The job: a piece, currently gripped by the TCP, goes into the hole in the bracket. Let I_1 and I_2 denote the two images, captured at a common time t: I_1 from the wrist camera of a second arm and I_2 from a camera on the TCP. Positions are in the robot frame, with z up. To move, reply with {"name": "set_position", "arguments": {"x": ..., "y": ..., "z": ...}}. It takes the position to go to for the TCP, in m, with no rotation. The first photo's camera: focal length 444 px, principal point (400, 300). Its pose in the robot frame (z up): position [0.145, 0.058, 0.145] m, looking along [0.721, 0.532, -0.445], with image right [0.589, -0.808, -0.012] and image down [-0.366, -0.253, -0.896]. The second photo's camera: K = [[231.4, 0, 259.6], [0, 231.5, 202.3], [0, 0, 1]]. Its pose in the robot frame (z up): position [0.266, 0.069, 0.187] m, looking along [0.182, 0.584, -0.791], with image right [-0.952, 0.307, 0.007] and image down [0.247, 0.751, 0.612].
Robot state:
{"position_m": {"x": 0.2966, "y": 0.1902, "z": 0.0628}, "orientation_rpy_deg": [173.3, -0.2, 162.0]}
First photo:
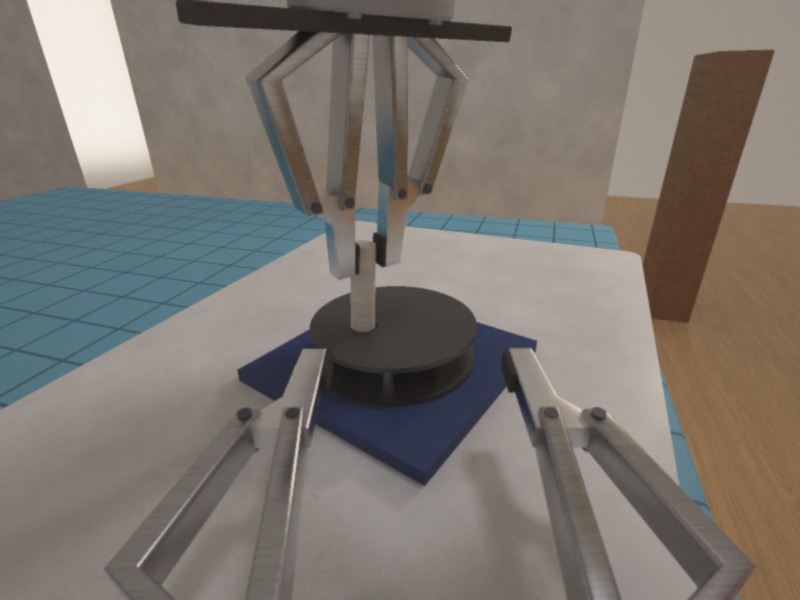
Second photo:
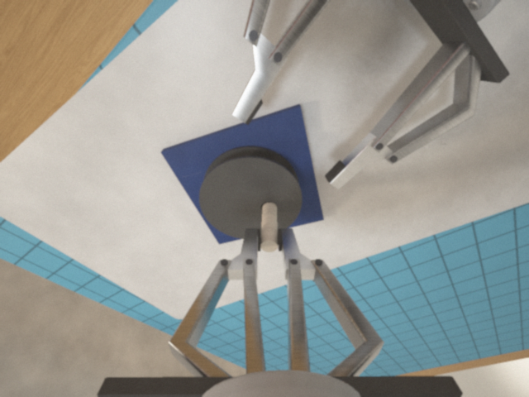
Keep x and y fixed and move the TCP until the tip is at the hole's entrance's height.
{"name": "set_position", "arguments": {"x": 0.2966, "y": 0.1902, "z": 0.0623}}

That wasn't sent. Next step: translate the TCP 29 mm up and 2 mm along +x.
{"name": "set_position", "arguments": {"x": 0.2986, "y": 0.1902, "z": 0.0918}}
